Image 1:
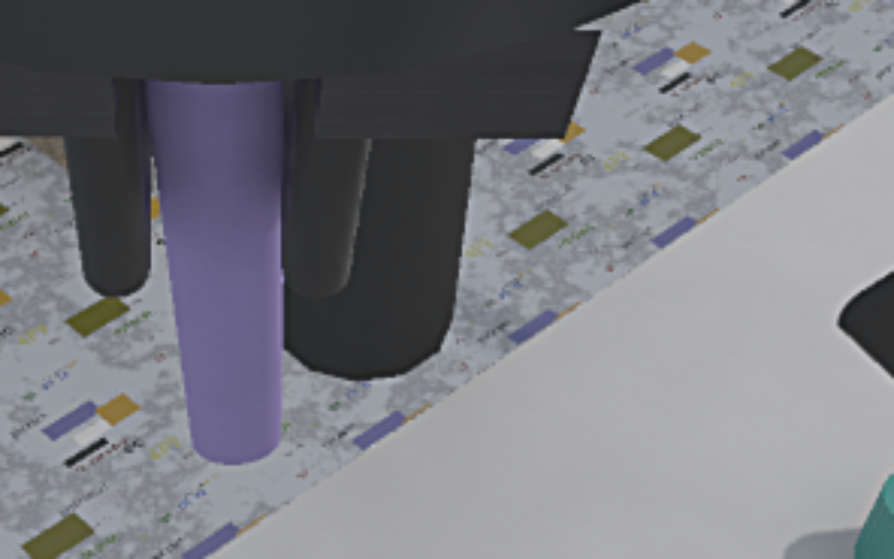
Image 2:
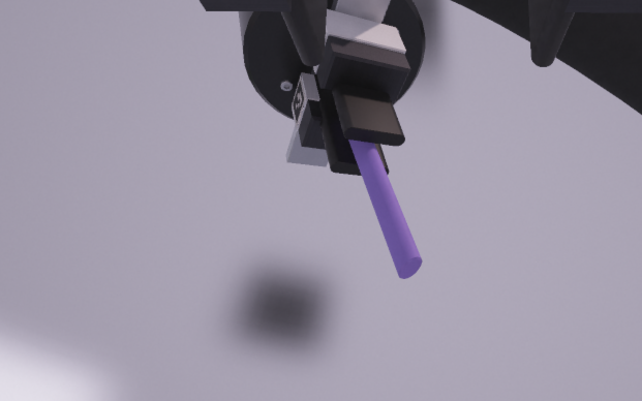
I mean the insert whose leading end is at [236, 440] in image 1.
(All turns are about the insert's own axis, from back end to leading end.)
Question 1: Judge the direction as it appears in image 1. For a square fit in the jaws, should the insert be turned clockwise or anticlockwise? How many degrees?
4 degrees clockwise
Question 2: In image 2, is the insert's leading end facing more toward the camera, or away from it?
Toward
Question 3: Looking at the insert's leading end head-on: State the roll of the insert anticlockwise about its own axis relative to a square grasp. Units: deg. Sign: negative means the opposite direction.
-4
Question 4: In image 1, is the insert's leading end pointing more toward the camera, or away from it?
Away
